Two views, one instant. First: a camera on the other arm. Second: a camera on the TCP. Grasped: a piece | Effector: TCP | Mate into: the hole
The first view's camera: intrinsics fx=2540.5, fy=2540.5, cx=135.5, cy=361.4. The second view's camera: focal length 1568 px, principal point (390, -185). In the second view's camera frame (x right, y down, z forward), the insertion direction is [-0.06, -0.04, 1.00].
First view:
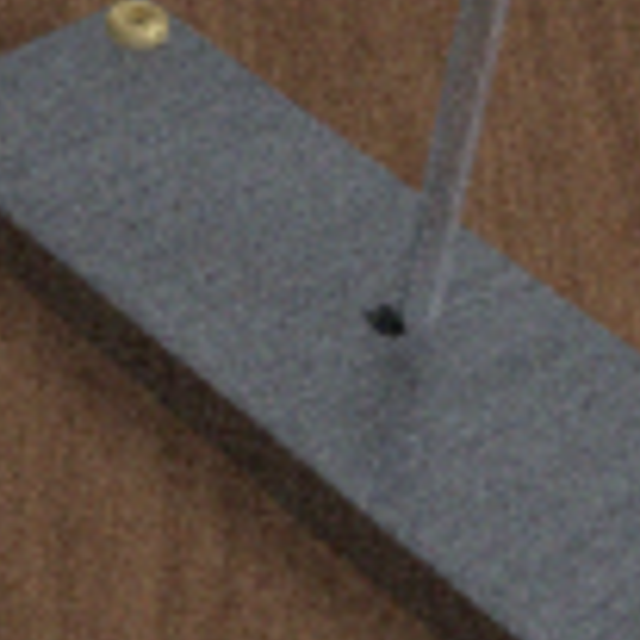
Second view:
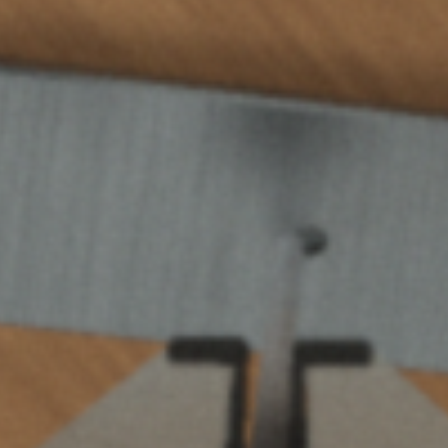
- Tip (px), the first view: (416, 316)
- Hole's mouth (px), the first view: (389, 321)
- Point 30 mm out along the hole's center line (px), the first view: (436, 52)
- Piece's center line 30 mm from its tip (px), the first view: (474, 49)
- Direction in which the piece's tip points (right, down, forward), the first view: [-0.08, 0.70, 0.71]
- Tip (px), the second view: (289, 246)
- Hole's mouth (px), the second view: (311, 241)
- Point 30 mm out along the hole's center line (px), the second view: (314, 325)
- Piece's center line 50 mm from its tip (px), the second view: (272, 403)
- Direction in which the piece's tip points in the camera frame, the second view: [-0.03, -0.03, 1.00]
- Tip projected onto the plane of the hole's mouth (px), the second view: (289, 240)
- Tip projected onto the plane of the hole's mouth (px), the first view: (412, 337)

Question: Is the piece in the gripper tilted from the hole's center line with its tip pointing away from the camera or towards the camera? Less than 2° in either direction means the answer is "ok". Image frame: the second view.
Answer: ok

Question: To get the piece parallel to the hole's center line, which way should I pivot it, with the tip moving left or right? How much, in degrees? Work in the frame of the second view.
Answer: Left, 2°

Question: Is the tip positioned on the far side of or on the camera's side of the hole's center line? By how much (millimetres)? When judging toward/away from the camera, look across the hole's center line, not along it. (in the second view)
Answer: Camera's side, 0.2 mm

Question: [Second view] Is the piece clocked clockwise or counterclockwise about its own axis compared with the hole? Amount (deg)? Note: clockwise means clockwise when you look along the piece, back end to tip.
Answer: Unclear from this view: probably between 18° clockwise and 19° counterclockwise. A closer look or another angle would help.

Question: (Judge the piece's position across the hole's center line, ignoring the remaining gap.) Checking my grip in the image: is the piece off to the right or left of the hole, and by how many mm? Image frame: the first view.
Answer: Right, 2.3 mm

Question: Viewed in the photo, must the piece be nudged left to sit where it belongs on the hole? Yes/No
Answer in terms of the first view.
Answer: Yes
